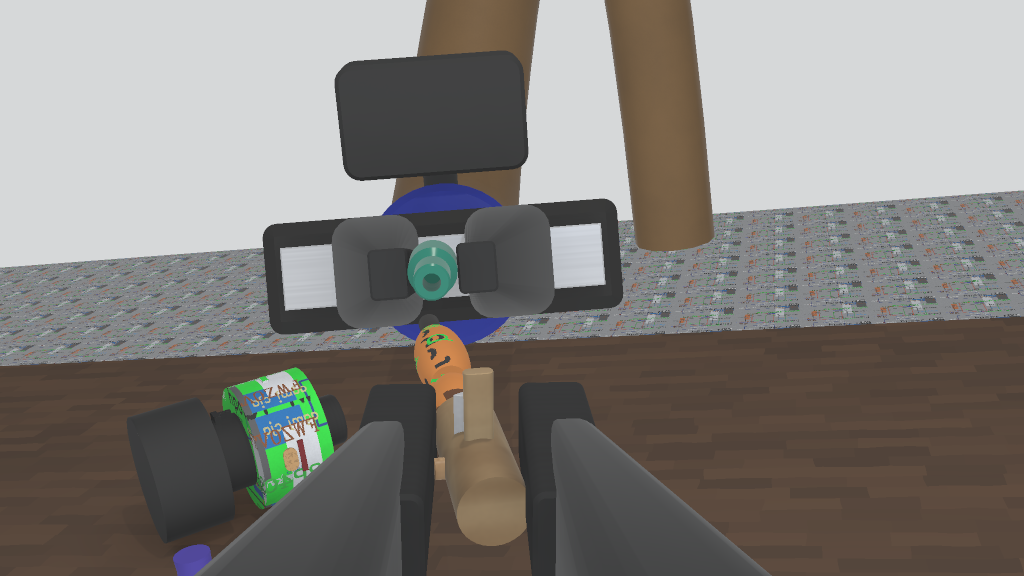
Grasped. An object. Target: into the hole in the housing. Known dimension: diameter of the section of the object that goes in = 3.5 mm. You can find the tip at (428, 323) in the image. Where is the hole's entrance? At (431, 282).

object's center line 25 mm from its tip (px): (448, 379)
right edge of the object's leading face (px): (438, 322)
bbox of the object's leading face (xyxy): [418, 313, 438, 333]
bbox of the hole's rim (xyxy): [422, 273, 441, 291]
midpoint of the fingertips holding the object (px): (477, 422)
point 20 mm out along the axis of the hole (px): (429, 303)
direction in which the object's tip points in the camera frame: [-0.19, -0.30, 0.93]
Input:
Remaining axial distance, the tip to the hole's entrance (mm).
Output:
Can't tell exactly from nearly end-on: roughly 20 to 44 mm. A side view would settle it.
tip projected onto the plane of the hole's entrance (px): (432, 283)
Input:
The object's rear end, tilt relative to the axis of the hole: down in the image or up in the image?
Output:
down
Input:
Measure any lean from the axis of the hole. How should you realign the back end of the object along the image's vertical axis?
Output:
Tilt it up
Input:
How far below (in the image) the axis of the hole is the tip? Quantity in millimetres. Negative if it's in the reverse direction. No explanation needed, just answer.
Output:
0
